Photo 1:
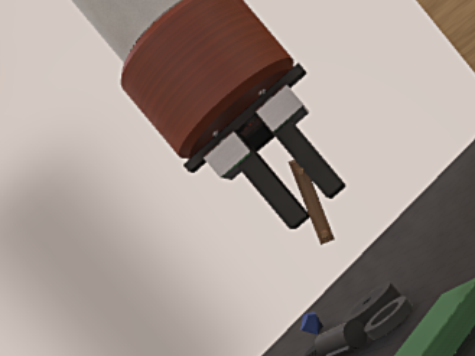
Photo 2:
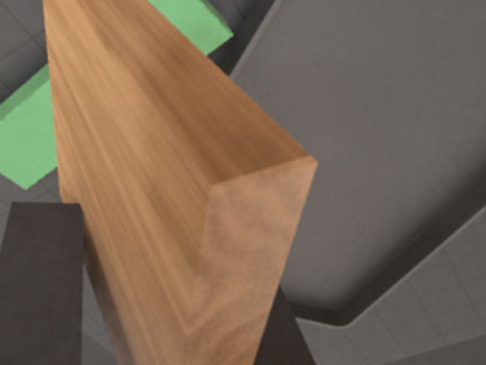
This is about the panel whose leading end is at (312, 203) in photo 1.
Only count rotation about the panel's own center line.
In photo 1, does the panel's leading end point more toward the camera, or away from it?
toward
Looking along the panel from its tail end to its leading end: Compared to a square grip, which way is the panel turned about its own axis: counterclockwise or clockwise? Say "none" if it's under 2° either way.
counterclockwise
